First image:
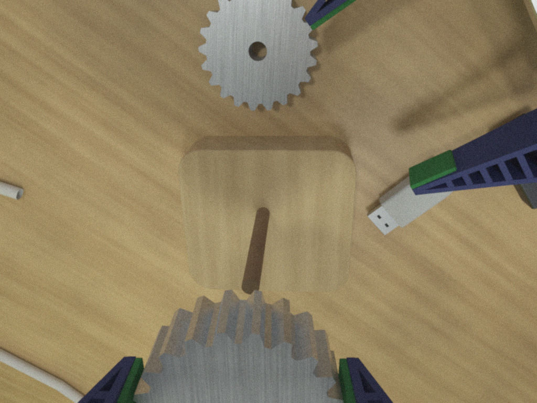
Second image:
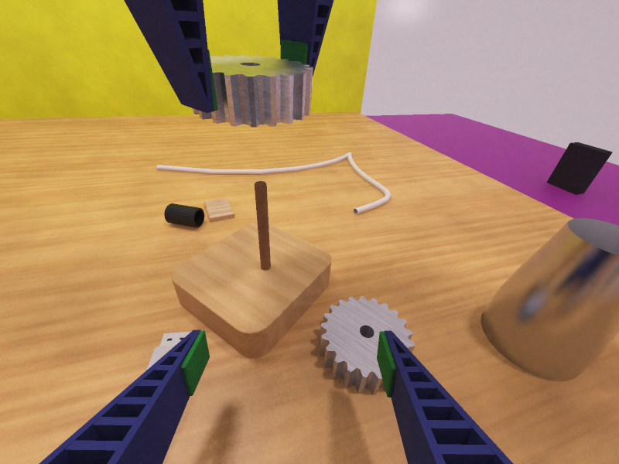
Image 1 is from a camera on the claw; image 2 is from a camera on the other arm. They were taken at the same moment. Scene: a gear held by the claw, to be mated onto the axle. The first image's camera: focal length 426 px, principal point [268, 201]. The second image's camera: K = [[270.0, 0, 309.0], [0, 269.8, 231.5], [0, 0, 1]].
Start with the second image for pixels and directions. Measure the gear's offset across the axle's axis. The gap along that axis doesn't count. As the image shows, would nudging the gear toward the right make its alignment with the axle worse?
No
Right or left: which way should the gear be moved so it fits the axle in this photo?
right
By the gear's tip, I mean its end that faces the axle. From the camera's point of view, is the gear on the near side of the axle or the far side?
The near side.
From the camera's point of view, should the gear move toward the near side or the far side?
Toward the far side.
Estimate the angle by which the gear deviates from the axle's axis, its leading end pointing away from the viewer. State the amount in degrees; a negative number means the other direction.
4
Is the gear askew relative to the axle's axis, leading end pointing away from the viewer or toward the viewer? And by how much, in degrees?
away, 4 deg
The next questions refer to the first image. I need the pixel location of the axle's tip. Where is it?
[250, 287]
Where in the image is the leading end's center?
[243, 367]
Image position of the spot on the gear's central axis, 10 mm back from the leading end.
[240, 398]
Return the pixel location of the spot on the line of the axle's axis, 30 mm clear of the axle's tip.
[238, 354]
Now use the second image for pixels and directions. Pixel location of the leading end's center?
[253, 107]
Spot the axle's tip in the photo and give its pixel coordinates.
[260, 183]
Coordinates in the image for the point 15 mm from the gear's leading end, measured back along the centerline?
[250, 66]
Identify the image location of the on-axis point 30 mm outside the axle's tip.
[256, 119]
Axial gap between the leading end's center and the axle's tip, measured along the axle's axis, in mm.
35.2 mm
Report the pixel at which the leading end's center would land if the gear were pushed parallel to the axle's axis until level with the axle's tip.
[258, 184]
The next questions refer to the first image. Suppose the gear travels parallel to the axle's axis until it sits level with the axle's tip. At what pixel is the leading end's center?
[255, 286]
